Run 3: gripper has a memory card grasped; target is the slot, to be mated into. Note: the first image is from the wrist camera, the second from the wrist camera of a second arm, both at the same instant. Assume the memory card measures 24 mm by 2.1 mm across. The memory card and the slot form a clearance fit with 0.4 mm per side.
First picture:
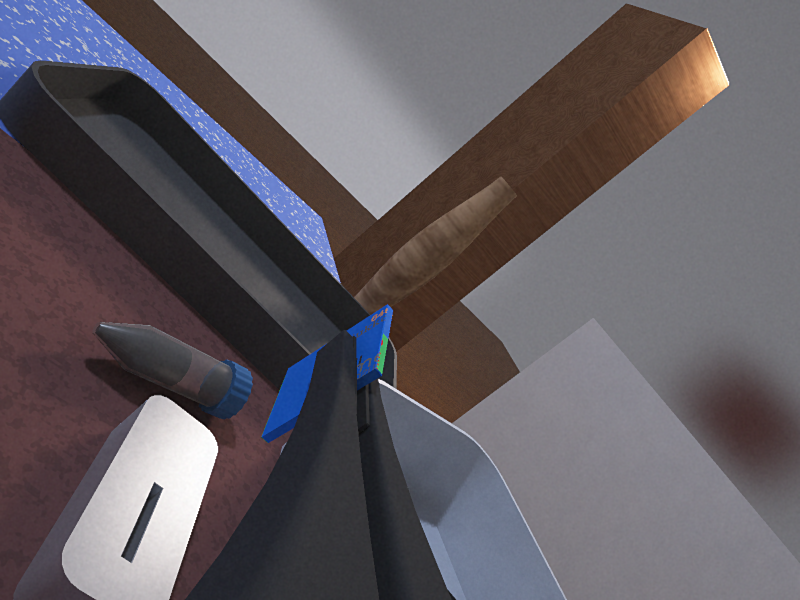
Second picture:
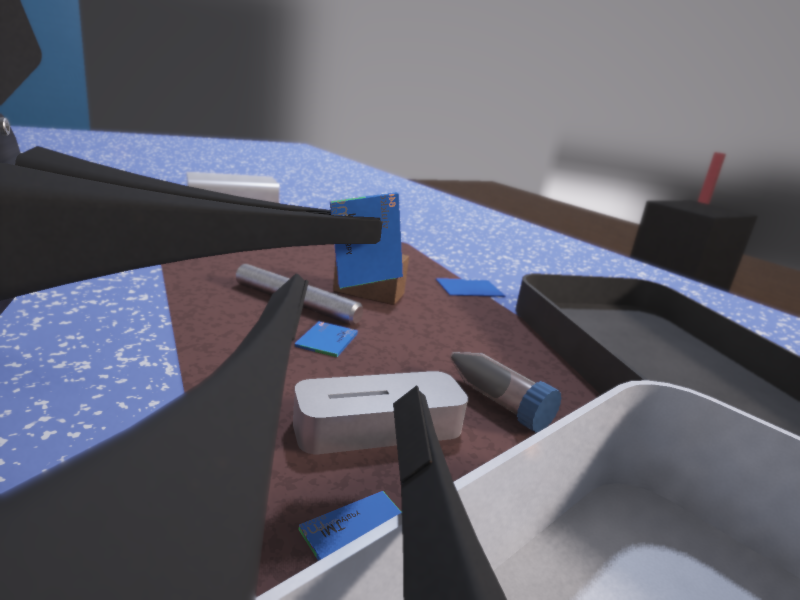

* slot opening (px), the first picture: [143, 519]
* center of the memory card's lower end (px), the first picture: [278, 403]
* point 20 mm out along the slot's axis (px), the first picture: [198, 474]
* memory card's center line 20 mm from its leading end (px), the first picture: [343, 363]
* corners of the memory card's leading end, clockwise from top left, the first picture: [287, 368], [293, 374], [267, 443], [260, 437]
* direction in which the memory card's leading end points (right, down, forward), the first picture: [-0.78, 0.50, 0.37]
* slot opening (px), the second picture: [359, 394]
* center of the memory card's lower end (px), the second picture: [371, 281]
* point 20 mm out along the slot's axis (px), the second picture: [364, 350]
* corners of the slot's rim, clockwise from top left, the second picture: [328, 394], [387, 390], [389, 393], [329, 398]
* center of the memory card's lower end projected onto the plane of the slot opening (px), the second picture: [359, 392]
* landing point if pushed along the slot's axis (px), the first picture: [140, 516]
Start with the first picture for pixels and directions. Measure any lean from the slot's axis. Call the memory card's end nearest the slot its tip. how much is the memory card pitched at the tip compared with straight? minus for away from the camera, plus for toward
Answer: -9°
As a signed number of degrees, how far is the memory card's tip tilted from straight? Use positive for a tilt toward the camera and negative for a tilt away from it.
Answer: -9°
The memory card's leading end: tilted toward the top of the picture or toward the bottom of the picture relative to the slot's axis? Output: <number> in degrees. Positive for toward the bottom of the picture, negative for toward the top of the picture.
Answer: -6
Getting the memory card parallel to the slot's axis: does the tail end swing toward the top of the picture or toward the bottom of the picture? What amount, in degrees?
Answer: 6 deg up
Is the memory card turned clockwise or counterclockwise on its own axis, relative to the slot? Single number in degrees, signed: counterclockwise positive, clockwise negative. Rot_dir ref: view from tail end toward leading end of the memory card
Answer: 0
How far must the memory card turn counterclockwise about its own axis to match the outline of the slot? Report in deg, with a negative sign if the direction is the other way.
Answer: 0
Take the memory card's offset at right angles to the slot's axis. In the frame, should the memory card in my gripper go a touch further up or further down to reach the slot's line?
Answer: down
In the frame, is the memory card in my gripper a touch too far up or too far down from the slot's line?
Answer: up
